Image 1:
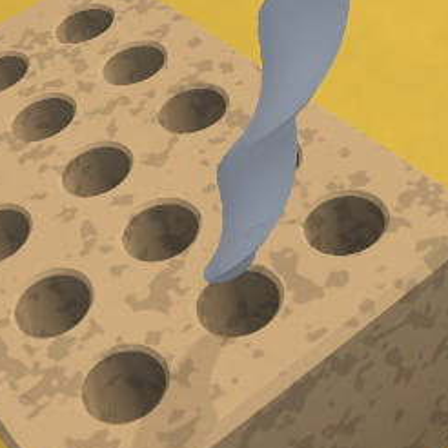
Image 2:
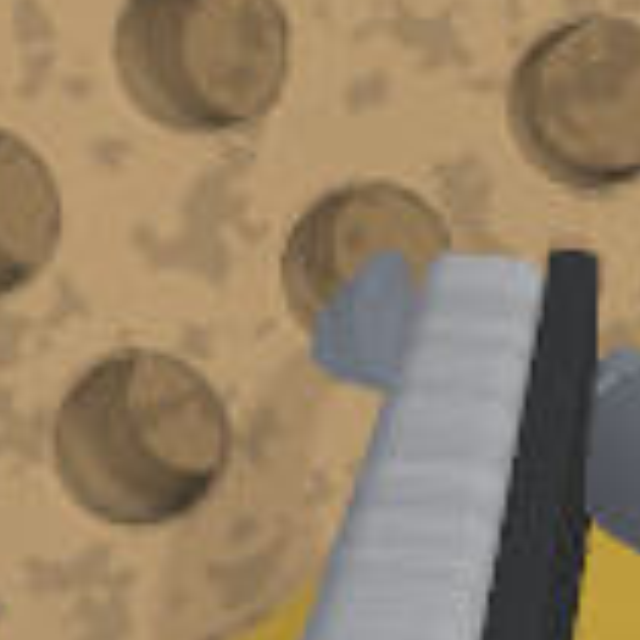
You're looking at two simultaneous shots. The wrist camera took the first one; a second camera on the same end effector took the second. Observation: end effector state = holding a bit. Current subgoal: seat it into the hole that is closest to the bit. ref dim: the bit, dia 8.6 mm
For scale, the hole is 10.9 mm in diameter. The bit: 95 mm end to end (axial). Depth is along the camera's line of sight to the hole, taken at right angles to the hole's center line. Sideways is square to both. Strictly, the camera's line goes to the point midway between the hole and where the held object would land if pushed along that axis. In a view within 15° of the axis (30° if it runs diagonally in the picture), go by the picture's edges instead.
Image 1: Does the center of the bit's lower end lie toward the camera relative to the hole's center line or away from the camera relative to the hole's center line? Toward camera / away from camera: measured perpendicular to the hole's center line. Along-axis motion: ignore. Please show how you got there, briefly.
Leading end at [230, 263], hole at [236, 299]
Gap along the axis ≈ 8.5 mm
Pushed straight in, it lands at [244, 307]
Its miss has a component of 10.4 px toward the camera
Scale that way ≈ 5.97 px/mm
Offset = 10.4 / 5.97 = 1.7 mm
Answer: toward

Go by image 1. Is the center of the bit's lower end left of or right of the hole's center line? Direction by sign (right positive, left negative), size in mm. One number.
0.7

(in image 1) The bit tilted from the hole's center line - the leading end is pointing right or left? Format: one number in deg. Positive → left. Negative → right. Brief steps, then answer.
Leading end at [230, 263]
30 mm back along its center line: [286, 71]
If it were straight, that would be at [167, 64]
The difference has a component of 110.9 px right
At about 9.96 px/mm, that's 110.9 / 9.96 = 11.1 mm
Its tail end leans asin(11.1 / 30) = 22° that way, so its leading end points left
Answer: 22

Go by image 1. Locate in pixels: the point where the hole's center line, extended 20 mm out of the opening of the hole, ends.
[199, 187]

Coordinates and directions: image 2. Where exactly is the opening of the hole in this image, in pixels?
[363, 273]

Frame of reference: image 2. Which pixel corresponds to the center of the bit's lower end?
[360, 310]

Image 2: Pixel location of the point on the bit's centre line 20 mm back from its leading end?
[453, 355]

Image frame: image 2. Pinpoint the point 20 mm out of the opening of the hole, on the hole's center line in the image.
[314, 304]

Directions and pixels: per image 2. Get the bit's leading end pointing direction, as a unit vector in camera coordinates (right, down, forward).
[-0.45, 0.00, 0.89]

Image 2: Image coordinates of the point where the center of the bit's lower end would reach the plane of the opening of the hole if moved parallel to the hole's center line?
[379, 297]
